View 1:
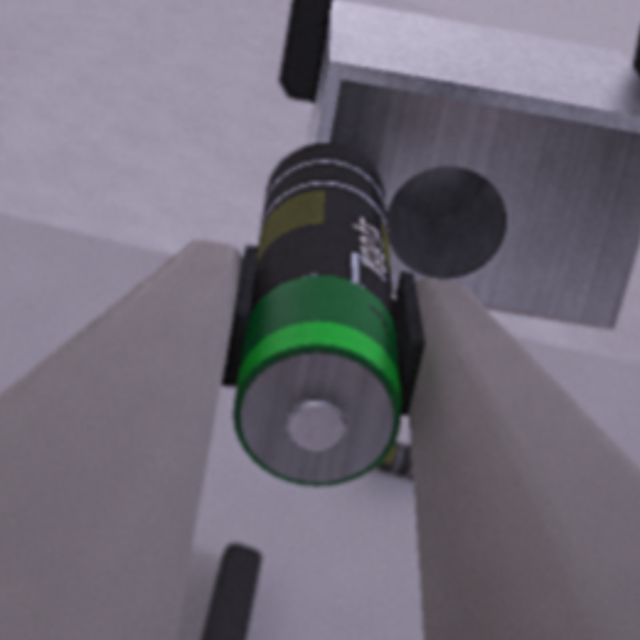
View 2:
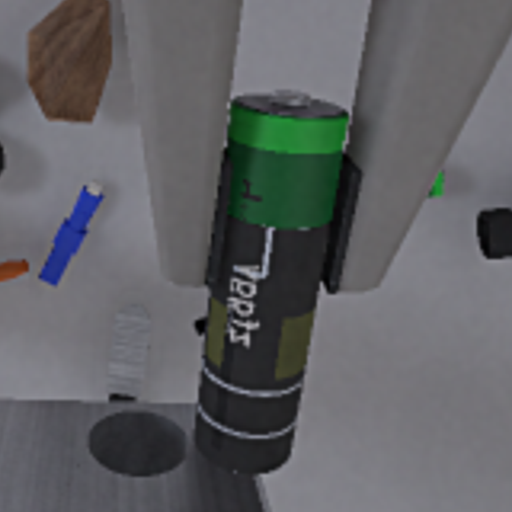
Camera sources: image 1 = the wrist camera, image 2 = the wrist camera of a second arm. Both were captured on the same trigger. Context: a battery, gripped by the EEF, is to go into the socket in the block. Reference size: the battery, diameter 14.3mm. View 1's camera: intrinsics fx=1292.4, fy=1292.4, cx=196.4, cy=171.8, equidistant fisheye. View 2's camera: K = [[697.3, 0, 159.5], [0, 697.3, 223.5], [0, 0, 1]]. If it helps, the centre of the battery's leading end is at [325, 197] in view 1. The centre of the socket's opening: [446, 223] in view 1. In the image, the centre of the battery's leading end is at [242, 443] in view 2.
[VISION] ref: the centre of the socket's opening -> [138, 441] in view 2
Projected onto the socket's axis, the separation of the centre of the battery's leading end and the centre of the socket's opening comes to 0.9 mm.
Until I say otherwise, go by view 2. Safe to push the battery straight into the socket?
Not yet. Shift the battery 15 mm left and 2 mm closer to the camera. Then push it straight in.
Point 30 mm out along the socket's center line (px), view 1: [468, 341]
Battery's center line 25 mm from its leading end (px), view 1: [322, 290]
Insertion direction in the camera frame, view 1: [0.10, -0.36, 0.93]
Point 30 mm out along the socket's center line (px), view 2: [152, 253]
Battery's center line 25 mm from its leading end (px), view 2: [263, 289]
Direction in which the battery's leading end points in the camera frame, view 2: [-0.07, 0.93, 0.35]
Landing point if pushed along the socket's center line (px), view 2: [241, 447]
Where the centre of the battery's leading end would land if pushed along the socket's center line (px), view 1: [325, 195]

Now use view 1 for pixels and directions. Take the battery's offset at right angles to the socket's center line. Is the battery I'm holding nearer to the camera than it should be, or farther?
It's nearer than it should be.

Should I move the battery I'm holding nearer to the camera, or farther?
I should move it farther.
